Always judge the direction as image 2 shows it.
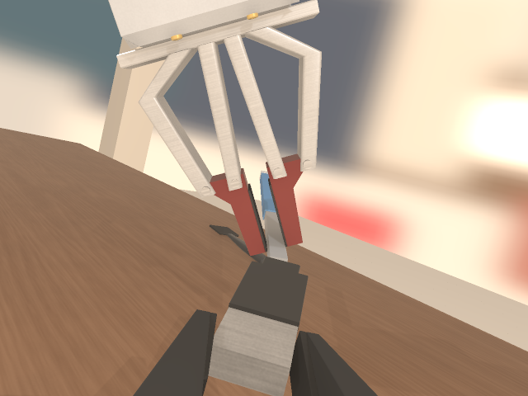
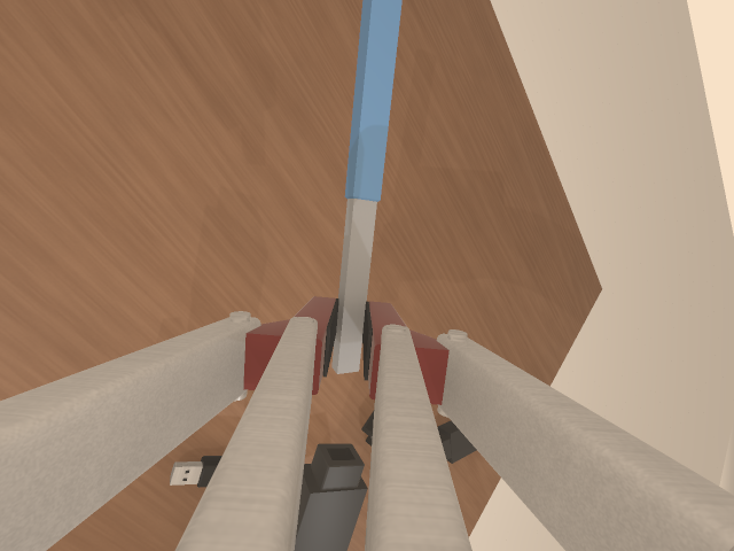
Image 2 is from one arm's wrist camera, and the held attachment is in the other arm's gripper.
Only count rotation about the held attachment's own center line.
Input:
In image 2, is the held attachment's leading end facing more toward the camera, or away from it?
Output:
toward
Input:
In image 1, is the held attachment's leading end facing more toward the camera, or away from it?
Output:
away
